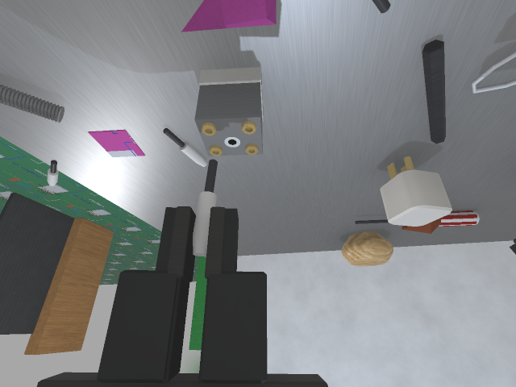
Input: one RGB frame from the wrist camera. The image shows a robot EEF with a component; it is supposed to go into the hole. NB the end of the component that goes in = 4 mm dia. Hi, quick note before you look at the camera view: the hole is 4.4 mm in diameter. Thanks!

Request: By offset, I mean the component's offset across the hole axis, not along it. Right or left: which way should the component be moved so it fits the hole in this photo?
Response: right

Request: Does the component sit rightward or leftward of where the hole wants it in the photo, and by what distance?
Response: Leftward, 8 mm

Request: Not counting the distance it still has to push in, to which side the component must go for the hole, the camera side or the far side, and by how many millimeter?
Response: To the far side, 5 mm.

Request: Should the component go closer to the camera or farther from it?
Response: Farther

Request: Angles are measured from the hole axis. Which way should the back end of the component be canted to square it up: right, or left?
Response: It should be canted right.
